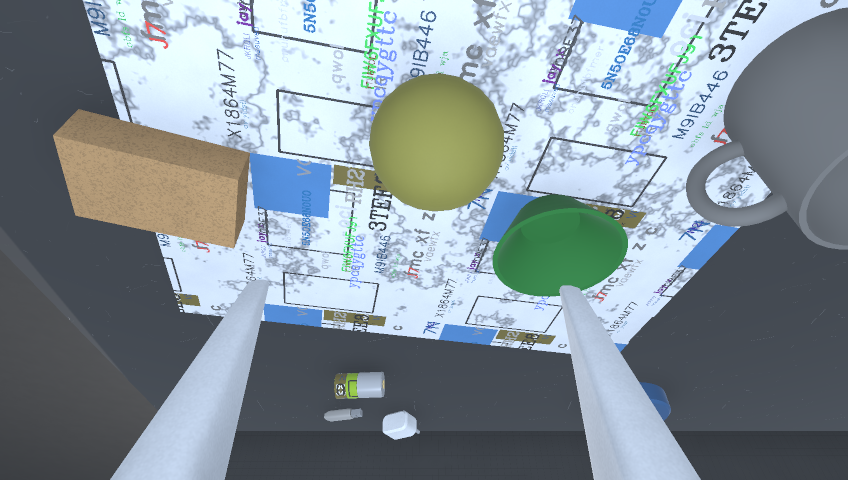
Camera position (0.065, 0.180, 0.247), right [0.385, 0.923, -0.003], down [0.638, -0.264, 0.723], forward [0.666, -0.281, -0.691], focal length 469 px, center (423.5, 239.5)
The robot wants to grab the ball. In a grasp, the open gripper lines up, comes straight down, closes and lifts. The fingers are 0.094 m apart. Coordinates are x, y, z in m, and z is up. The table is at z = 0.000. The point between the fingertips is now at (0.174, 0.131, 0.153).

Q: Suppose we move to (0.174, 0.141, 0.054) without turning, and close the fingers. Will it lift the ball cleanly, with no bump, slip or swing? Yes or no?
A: No

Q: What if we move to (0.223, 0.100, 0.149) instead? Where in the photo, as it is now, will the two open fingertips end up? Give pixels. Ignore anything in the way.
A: (281, 362) and (507, 366)

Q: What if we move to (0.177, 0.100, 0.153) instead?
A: (200, 309) and (473, 314)

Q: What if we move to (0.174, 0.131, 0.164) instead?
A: (260, 311) and (566, 317)

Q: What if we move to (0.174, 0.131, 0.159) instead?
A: (264, 297) and (563, 303)

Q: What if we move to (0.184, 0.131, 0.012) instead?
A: (339, 88) and (512, 93)

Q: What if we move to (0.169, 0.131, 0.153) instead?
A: (258, 273) and (556, 278)

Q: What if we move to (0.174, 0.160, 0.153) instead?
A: (349, 259) and (656, 265)
